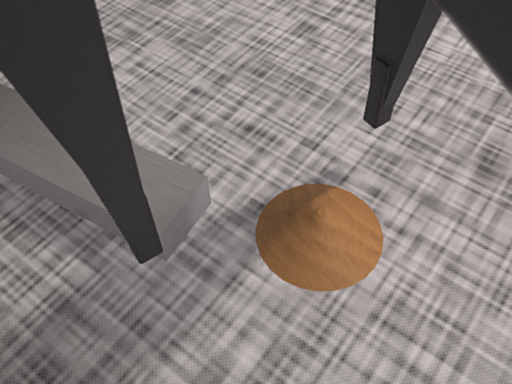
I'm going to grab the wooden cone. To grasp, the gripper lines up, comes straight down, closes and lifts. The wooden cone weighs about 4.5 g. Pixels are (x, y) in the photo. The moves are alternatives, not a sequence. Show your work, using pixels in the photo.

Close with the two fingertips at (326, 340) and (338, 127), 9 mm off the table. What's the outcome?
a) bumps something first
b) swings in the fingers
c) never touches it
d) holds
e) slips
Way in: clear.
The fingers overlap it by 3 mm from their tips.
They meet a corner or a slope.
That's too steep for friction to hold.
Answer: e

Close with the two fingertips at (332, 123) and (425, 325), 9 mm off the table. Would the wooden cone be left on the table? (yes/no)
Way in: clear.
Between the pads: nothing. They close 5 mm short of it.
Answer: yes
